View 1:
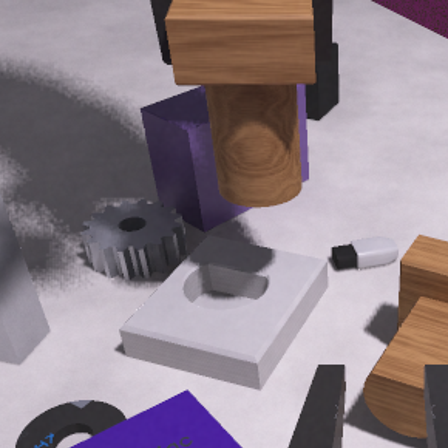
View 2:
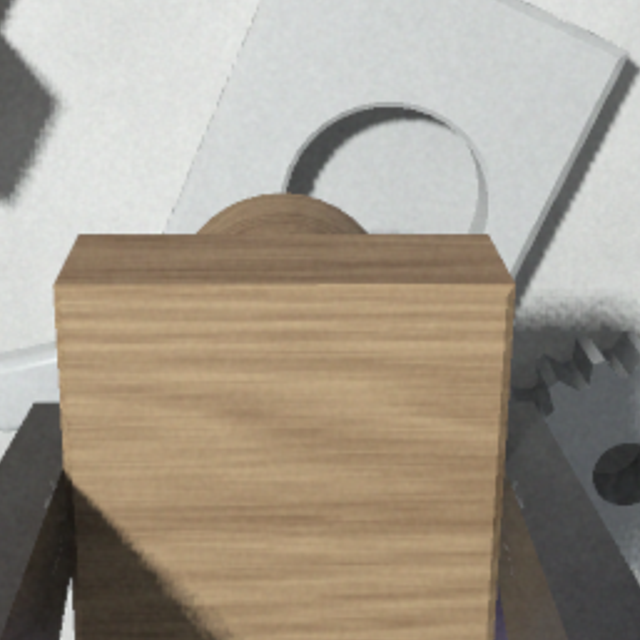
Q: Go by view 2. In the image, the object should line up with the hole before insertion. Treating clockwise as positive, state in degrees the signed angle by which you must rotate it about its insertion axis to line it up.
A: +24°

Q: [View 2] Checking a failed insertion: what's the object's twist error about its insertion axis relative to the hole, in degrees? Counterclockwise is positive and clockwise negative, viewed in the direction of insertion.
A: 24°

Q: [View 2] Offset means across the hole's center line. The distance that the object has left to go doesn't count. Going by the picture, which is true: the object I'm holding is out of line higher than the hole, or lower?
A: lower

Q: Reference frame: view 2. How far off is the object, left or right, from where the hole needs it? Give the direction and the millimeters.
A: 19 mm left
